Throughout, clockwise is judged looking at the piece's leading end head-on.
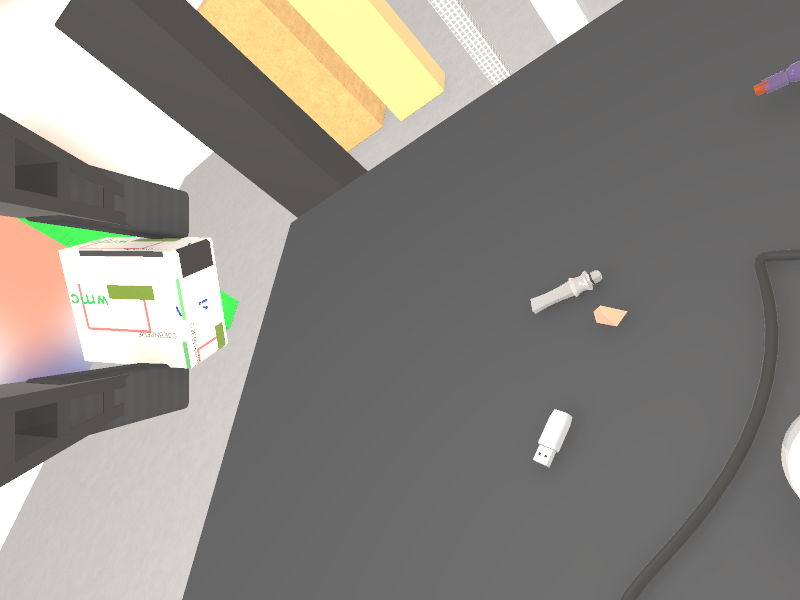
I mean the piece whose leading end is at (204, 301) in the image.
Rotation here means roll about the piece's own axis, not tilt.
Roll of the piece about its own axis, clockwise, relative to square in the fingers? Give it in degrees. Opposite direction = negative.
-18
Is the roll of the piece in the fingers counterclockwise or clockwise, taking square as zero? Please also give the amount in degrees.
18° counterclockwise
